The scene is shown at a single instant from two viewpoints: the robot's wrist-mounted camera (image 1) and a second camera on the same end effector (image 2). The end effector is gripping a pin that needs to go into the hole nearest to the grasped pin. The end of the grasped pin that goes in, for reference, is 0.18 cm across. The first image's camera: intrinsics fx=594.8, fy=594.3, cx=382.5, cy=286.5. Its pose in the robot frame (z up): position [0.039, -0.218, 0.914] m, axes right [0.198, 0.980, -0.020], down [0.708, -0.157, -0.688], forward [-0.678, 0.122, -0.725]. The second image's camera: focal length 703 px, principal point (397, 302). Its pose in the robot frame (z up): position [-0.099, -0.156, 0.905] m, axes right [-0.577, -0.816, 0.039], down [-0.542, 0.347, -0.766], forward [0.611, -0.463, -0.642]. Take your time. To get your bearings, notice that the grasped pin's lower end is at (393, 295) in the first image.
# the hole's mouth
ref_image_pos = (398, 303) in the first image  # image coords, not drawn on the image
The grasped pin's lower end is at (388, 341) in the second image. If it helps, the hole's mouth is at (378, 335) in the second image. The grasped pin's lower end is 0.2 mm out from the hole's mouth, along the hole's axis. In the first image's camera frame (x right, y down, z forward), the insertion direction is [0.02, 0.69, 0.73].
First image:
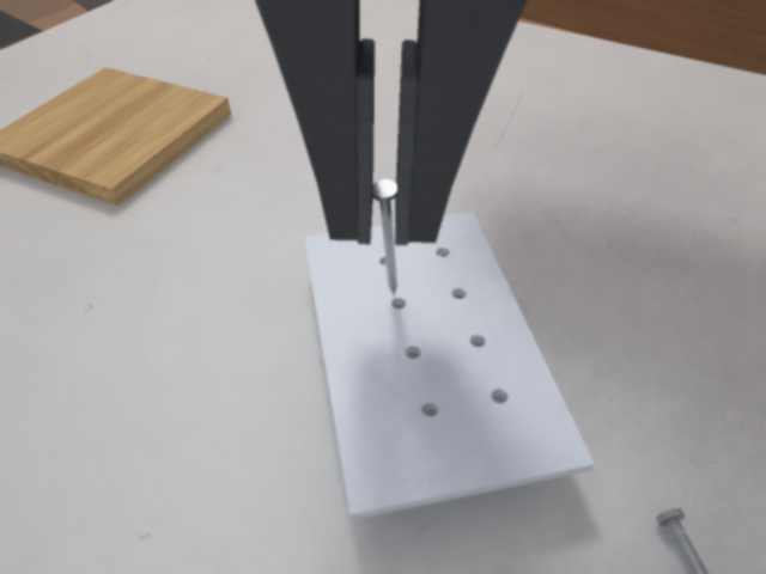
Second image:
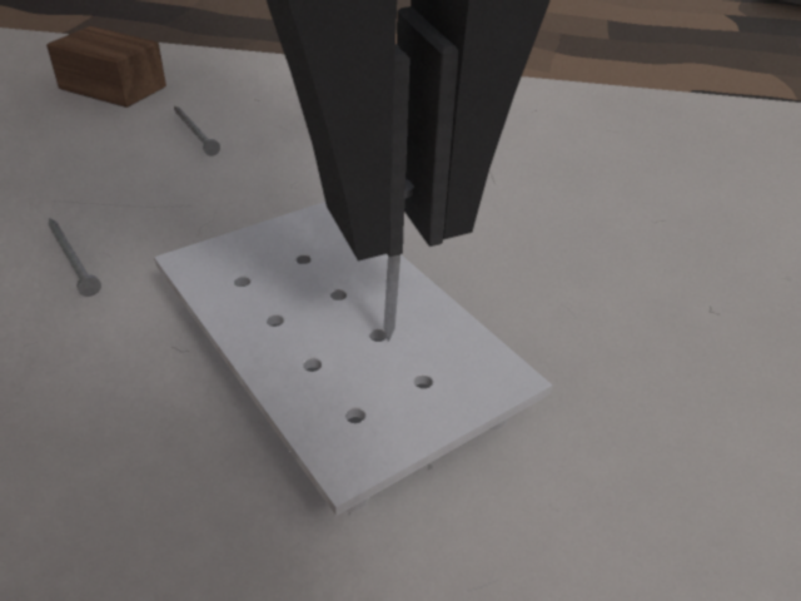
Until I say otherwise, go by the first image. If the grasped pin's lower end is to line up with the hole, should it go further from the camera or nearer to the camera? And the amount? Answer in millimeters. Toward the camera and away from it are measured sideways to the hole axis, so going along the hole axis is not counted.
Nearer, 1.9 mm
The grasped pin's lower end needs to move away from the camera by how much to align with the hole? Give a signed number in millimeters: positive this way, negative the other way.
-1.9
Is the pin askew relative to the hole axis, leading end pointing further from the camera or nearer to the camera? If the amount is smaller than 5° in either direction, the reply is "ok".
ok
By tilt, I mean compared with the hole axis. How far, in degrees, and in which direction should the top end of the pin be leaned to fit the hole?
3° to the right
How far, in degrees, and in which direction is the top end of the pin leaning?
3° to the left
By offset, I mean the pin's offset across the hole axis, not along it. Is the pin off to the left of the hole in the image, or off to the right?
It's off to the left.
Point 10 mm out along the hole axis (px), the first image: (398, 264)
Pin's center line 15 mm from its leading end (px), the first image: (388, 239)
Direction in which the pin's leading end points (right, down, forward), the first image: [0.07, 0.64, 0.77]
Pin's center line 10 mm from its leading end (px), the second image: (392, 287)
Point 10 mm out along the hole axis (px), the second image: (379, 284)
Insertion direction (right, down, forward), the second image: [-0.04, 0.77, 0.64]
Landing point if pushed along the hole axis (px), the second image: (388, 341)
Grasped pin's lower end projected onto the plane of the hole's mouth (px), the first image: (393, 295)
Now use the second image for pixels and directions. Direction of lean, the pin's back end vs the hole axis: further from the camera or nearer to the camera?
Further
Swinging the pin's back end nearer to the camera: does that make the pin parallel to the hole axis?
Yes
